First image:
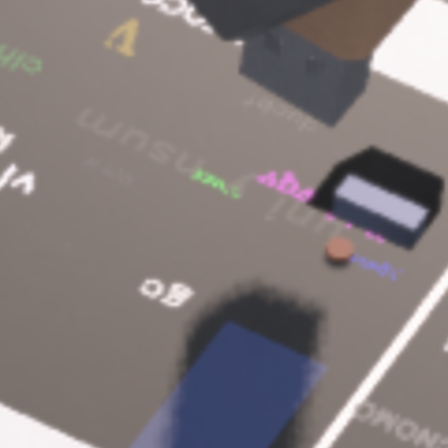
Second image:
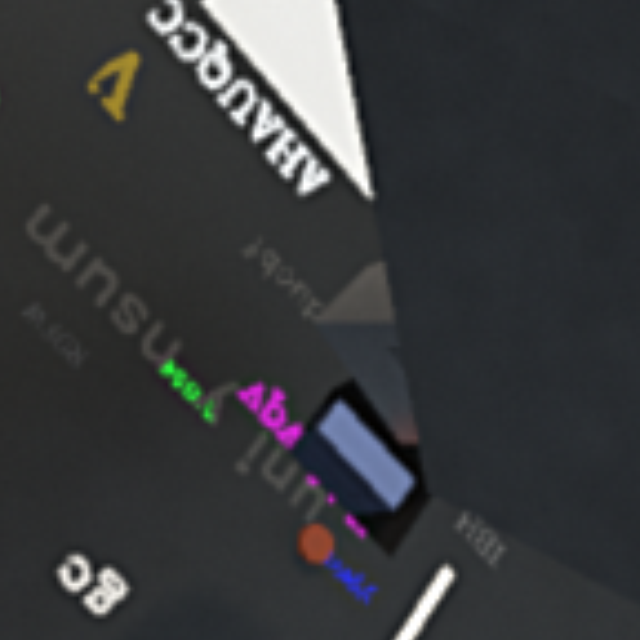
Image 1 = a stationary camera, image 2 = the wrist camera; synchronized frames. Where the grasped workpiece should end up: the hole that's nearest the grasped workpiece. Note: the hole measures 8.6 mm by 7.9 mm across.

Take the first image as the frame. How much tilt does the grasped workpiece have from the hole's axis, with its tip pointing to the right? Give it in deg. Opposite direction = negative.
-1.3
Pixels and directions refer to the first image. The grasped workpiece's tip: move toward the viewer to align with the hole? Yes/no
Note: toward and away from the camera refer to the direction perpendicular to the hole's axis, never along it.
yes
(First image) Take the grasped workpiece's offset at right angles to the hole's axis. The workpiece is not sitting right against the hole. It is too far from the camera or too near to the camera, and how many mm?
Too far from the camera, by 2.9 mm.
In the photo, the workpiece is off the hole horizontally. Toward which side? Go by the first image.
The left side
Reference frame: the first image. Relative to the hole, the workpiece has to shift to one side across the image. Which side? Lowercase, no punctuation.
right
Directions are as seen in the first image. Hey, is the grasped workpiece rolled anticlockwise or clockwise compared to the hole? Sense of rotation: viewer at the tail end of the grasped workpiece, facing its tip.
clockwise
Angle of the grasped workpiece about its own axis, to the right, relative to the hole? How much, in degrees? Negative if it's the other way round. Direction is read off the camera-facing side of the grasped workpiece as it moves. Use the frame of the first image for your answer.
-4.4
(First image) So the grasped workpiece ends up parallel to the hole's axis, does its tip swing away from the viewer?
no
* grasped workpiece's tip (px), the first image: (313, 70)
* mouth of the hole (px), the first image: (382, 194)
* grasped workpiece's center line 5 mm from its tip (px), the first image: (320, 28)
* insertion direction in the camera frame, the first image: [-0.06, 0.65, 0.75]
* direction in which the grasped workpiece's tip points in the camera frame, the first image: [-0.06, 0.53, 0.85]
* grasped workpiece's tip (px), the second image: (399, 336)
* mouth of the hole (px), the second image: (376, 453)
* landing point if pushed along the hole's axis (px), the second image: (297, 359)
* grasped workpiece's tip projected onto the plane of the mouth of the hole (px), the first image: (301, 153)
